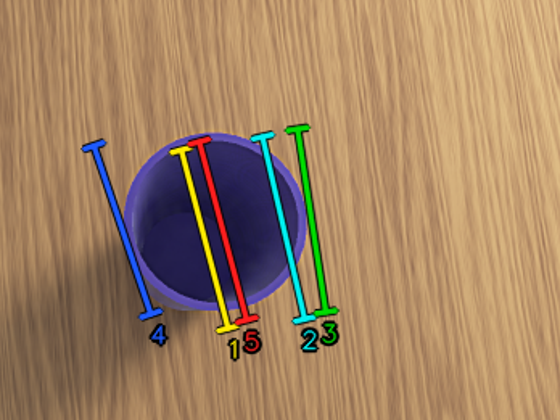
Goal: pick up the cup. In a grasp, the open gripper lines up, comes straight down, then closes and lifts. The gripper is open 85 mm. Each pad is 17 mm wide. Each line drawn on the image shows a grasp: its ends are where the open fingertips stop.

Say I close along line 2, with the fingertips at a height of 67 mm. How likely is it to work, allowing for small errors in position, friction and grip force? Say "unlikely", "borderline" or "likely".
unlikely
